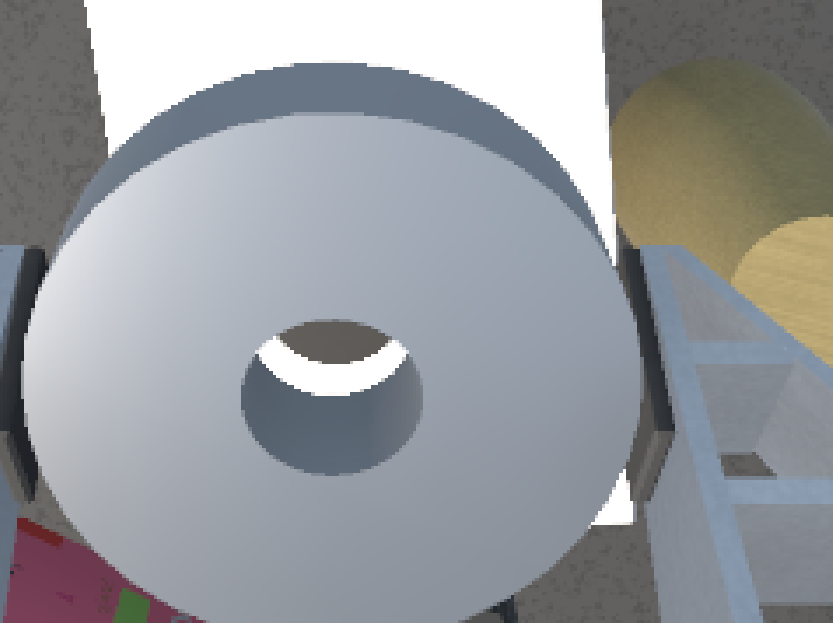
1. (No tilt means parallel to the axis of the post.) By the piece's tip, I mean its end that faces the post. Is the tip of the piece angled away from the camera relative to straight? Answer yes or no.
no
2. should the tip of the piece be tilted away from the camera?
yes
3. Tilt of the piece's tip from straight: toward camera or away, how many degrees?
Toward, 5°
